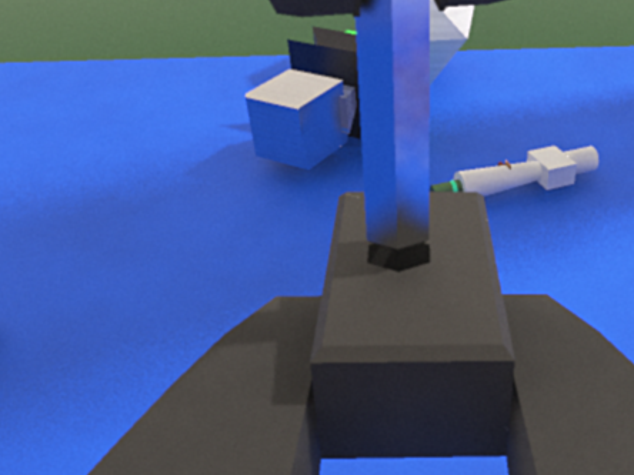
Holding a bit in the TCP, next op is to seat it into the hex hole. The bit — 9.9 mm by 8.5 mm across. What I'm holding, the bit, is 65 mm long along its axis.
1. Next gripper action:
It's lined up and straight, so guide it straight in.
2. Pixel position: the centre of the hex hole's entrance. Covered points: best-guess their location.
[399, 253]
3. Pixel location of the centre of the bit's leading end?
[398, 235]
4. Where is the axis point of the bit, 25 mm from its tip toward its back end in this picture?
[393, 51]
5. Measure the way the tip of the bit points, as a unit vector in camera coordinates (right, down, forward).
[-0.01, 0.81, 0.59]
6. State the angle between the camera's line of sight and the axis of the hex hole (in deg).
60°
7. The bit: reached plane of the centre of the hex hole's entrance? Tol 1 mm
no
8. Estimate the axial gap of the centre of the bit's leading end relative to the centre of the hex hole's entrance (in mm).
3.0 mm
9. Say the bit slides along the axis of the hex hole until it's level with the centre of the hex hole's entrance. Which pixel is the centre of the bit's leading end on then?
[398, 253]
